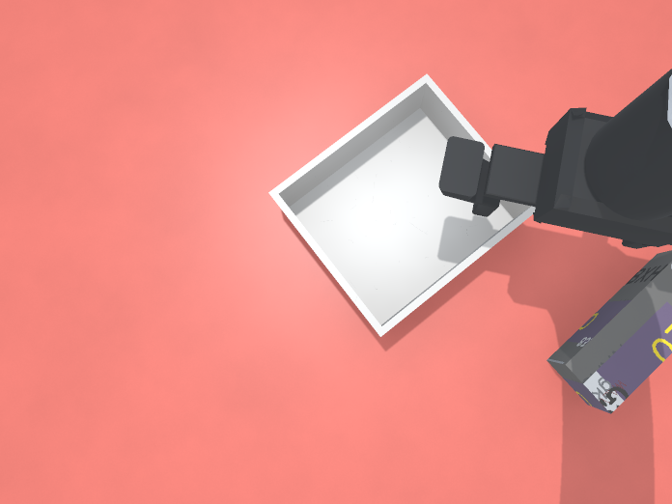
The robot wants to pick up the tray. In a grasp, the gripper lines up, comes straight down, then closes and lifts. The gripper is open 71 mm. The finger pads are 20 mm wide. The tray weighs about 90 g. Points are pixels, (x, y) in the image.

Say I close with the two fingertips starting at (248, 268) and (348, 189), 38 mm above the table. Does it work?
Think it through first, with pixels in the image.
Way in: clear.
The fingers overlap it by 4 mm from their tips.
Width at the pads: 3 mm
Once gripped, the pads press on it head-on.
Weight: about 90 g
Center of mass: (402, 209), 61 mm horizontally from the middle of where it's gripped
The pads can hold that.
Answer: Yes.
